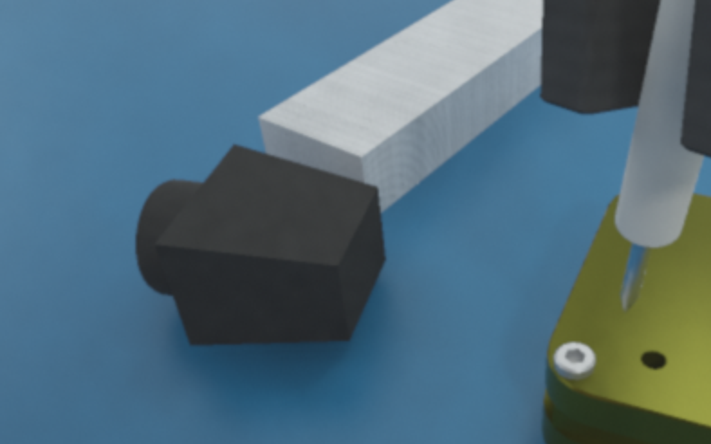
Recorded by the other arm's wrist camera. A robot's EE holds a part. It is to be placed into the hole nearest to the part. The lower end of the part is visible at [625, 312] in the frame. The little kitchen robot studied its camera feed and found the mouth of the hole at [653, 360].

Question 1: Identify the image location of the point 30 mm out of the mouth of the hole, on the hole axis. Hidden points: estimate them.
[684, 209]
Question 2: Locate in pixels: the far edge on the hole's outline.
[655, 350]
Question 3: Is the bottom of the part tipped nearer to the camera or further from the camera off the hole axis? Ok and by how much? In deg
9° further
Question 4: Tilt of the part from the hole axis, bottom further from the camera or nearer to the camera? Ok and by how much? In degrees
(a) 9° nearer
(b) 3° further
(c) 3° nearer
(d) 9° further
d
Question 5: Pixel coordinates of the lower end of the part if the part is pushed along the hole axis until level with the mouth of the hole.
[618, 356]
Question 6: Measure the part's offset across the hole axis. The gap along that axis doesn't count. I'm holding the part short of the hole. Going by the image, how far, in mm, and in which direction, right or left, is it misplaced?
5.7 mm, left
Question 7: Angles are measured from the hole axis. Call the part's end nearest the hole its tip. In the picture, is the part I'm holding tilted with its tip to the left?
Yes
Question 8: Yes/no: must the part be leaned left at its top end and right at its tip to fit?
yes
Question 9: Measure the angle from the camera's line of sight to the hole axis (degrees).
45
